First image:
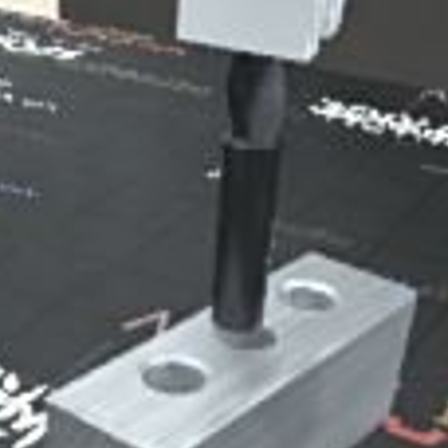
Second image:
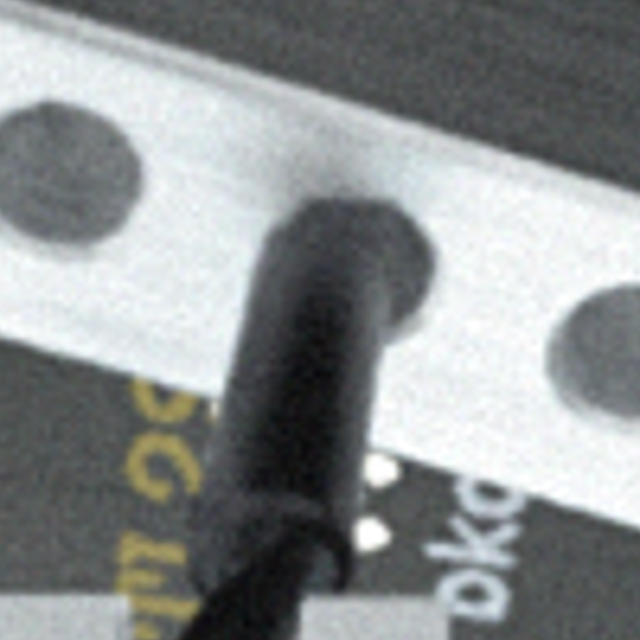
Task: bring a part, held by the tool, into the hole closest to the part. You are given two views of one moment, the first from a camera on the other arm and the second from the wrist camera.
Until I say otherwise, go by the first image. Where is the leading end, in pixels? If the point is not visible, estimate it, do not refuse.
(237, 322)
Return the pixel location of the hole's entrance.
(245, 332)
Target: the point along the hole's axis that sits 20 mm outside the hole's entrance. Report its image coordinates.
(258, 229)
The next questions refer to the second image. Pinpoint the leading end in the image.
(322, 273)
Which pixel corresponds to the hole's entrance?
(352, 273)
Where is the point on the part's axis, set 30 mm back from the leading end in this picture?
(274, 529)
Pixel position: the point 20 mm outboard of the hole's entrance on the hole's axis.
(324, 439)
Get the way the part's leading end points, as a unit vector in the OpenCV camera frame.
[0.05, -0.51, 0.86]
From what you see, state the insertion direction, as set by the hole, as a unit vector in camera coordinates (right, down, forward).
[0.05, -0.54, 0.84]
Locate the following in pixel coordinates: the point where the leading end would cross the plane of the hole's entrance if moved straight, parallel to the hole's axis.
(326, 255)
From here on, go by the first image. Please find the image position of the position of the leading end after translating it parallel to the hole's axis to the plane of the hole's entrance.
(235, 334)
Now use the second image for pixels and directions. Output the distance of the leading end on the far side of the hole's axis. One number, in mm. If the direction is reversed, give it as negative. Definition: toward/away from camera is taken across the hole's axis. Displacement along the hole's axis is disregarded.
-1.1
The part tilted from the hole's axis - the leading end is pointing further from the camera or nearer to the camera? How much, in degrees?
further, 1.7 degrees
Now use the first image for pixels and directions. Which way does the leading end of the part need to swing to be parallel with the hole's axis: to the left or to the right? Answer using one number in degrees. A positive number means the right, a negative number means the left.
-1.5
